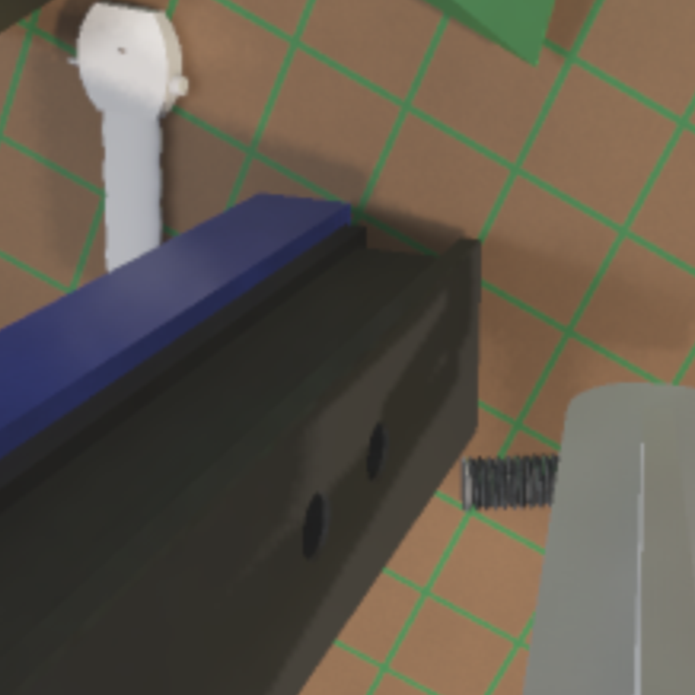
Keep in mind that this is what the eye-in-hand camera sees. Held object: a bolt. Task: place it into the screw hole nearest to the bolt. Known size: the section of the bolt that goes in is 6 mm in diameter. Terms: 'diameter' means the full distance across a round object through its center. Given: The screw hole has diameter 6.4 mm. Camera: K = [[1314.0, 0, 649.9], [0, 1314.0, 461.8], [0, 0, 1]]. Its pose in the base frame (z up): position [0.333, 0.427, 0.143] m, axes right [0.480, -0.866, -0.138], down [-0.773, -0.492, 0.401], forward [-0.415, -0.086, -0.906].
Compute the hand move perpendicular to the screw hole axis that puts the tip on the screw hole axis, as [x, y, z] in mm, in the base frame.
[-0.5, -0.2, -6.3]

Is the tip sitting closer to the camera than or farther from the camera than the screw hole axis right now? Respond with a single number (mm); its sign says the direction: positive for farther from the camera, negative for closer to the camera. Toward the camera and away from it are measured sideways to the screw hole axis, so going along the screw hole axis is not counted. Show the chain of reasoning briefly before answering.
Tip at [462, 484], screw hole at [378, 451]
Gap along the axis ≈ 11.1 mm
Pushed straight in, it lands at [358, 470]
Its miss has a component of 16.9 px closer to the camera
Scale that way ≈ 2.87 px/mm
Offset = 16.9 / 2.87 = 5.9 mm
Answer: -5.9

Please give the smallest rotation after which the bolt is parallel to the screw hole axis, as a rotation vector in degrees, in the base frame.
[-19, -9, -1]

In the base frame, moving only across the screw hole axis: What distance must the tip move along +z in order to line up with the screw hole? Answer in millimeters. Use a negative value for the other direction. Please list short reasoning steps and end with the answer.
Move down in the image ≈ -2.3 mm, along [-0.82, -0.37, 0.44]
Move farther from the camera ≈ 5.9 mm, along [-0.40, -0.18, -0.90]
z: -2.3 × 0.44 + 5.9 × -0.9 = -6.3 mm
Answer: -6.3

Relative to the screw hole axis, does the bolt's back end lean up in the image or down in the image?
up

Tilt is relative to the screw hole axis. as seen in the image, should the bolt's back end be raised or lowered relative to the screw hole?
it should be lowered.

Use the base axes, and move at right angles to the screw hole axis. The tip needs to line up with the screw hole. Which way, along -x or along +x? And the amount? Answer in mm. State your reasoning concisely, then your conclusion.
Move down in the image ≈ -2.3 mm, along [-0.82, -0.37, 0.44]
Move farther from the camera ≈ 5.9 mm, along [-0.40, -0.18, -0.90]
x: -2.3 × -0.82 + 5.9 × -0.4 = -0.5 mm
Answer: 0.5 mm -x

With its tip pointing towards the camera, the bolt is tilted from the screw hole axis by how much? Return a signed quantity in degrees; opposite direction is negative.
19

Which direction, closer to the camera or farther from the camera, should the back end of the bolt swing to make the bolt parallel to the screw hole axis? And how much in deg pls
19° closer

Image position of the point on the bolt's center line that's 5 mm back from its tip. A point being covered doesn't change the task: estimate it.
[510, 482]

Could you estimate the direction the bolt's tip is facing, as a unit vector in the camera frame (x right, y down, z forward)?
[-0.97, 0.05, -0.23]

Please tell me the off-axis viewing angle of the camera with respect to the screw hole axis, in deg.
73

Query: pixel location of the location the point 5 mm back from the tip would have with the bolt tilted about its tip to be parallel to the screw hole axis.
[509, 491]
